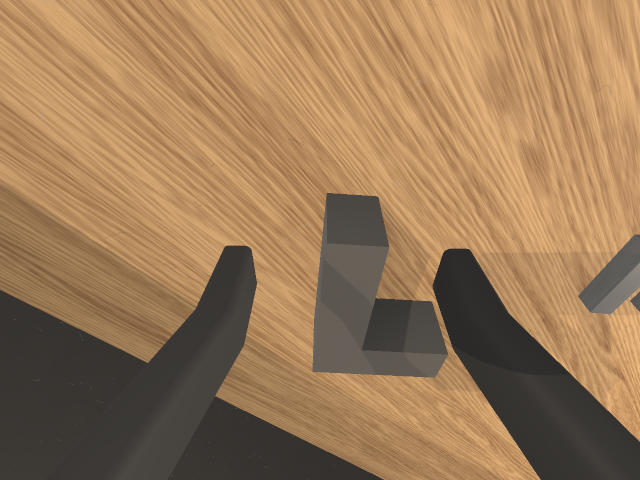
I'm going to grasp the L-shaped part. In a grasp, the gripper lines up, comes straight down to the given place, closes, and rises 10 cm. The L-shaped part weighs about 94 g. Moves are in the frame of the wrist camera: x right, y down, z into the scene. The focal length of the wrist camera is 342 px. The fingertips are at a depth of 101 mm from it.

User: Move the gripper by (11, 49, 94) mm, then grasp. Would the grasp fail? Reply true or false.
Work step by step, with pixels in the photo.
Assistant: Open fingertips: (305, 339) and (400, 341)
Their height above the table: 16 mm
Way in: a finger hits the L-shaped part at (419, 376).
Answer: true
